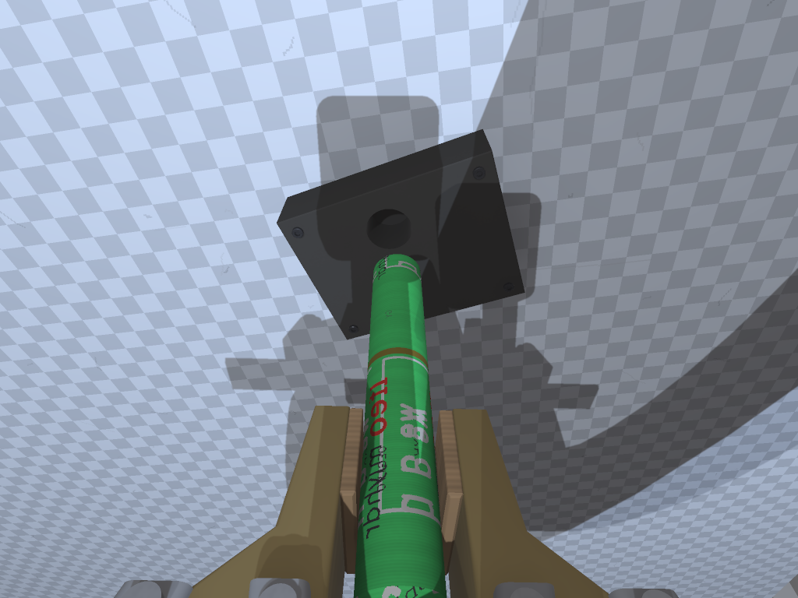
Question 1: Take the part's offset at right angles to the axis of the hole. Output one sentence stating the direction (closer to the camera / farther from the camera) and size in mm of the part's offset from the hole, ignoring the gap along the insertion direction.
The part is 4.5 mm closer to the camera.
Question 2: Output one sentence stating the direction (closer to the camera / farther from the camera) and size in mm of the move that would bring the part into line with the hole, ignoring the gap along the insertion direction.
Move it 4.5 mm farther from the camera.
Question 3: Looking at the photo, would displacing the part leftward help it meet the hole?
Yes
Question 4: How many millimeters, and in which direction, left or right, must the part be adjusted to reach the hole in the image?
2.7 mm, left
